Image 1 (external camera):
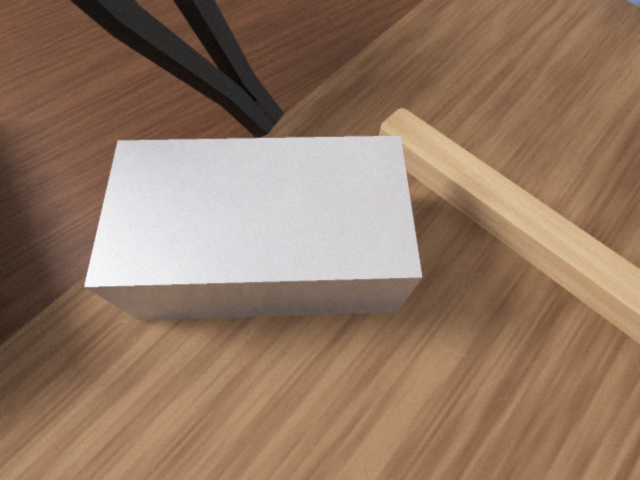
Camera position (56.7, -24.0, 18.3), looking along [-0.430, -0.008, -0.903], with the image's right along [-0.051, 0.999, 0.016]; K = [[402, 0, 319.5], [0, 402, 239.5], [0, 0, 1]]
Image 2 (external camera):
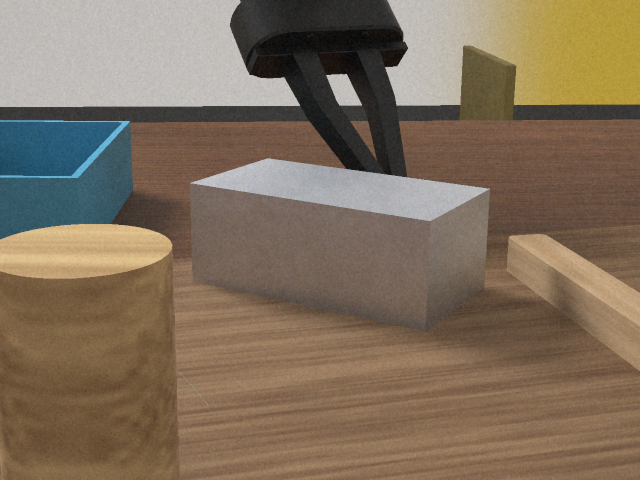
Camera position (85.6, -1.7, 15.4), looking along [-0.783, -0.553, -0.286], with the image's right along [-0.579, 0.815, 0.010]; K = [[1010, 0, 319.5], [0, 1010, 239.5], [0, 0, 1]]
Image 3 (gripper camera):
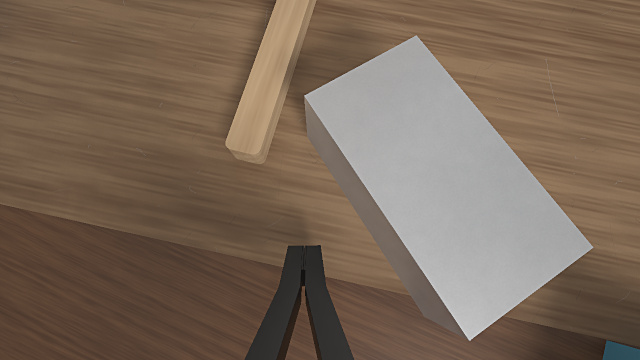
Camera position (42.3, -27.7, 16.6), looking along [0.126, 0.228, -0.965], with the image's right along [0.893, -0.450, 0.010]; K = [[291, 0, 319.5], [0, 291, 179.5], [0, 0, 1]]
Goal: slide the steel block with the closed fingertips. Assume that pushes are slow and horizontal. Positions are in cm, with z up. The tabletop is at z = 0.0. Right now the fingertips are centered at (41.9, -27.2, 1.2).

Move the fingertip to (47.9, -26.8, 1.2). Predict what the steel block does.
It slides along with almost no turn.

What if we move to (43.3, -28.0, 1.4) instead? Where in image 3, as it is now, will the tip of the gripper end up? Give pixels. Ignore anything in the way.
(337, 255)

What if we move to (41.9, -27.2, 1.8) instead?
(304, 253)
